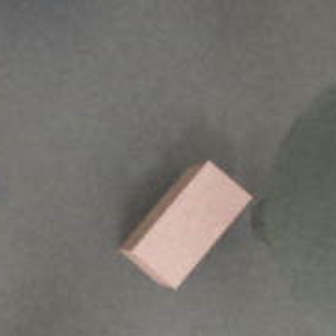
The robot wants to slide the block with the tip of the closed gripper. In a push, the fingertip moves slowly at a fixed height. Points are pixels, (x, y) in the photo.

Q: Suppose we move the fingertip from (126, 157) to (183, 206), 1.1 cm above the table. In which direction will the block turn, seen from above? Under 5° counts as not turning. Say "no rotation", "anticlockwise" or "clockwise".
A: clockwise
